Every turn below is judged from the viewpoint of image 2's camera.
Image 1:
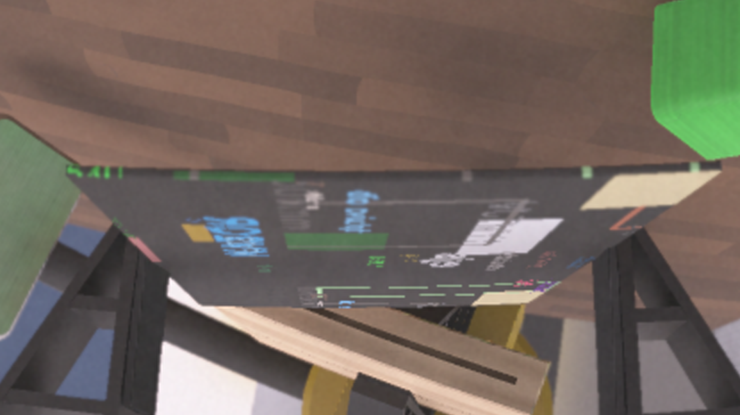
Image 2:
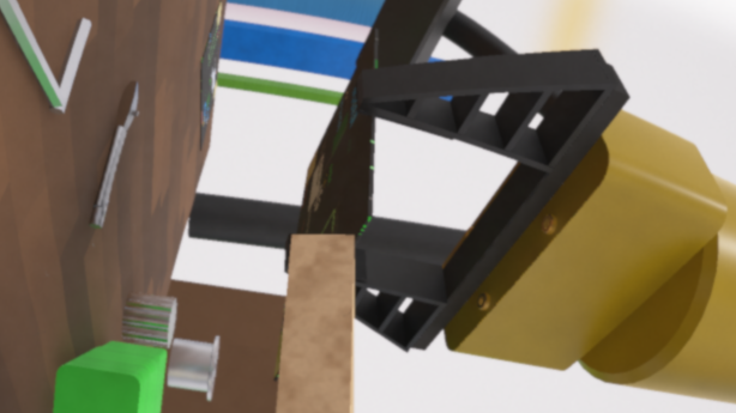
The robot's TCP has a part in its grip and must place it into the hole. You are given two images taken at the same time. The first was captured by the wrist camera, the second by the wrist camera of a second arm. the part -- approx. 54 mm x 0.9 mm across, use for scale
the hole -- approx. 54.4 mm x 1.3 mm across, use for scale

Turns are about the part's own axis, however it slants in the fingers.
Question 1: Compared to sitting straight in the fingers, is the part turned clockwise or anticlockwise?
Clockwise
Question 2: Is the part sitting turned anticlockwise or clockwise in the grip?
Clockwise
